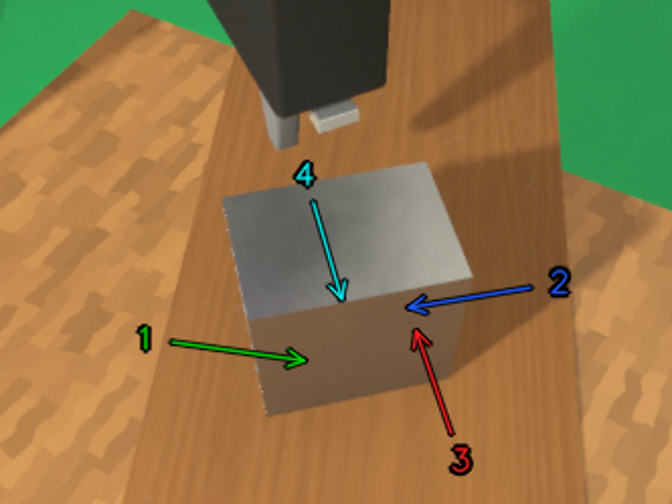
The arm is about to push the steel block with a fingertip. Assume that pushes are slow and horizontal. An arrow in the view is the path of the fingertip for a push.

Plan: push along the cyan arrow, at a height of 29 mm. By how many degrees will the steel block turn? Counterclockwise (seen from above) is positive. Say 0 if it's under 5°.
0
